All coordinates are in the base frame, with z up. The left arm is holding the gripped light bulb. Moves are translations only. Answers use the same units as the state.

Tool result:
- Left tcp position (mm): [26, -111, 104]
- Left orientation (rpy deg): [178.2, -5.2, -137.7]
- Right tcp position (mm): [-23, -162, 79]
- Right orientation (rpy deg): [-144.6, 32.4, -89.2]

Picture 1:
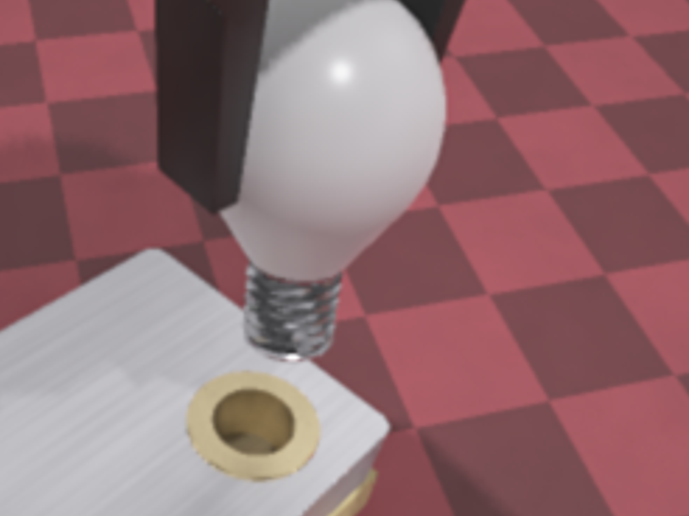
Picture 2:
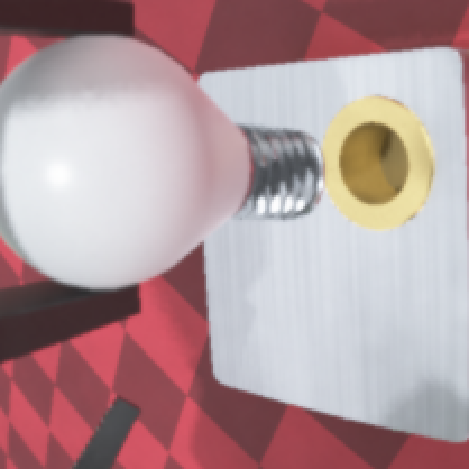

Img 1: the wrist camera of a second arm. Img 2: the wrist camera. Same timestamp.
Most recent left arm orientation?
[178.2, -5.2, -137.7]

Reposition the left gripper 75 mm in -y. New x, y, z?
[26, -186, 104]
